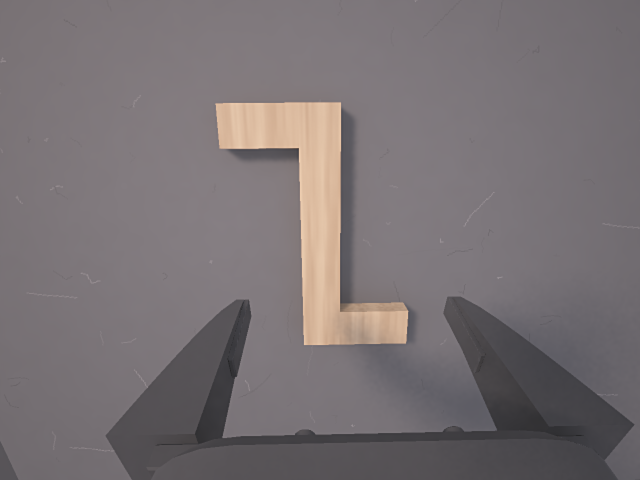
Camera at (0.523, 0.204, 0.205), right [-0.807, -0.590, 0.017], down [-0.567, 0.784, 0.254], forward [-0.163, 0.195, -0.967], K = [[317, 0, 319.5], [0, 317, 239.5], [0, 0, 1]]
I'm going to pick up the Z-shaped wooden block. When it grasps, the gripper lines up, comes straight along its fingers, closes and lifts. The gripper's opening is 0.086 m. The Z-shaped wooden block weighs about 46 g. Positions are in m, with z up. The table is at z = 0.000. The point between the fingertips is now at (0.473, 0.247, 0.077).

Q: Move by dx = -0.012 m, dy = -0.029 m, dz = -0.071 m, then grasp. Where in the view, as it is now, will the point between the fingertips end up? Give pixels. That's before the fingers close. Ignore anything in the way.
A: (379, 232)

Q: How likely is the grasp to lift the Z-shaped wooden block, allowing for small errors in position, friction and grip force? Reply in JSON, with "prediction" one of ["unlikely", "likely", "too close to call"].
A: {"prediction": "unlikely"}

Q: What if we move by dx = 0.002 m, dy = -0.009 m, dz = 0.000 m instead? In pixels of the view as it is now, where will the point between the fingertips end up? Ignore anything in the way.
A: (355, 288)

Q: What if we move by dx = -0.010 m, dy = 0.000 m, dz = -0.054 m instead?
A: (352, 274)
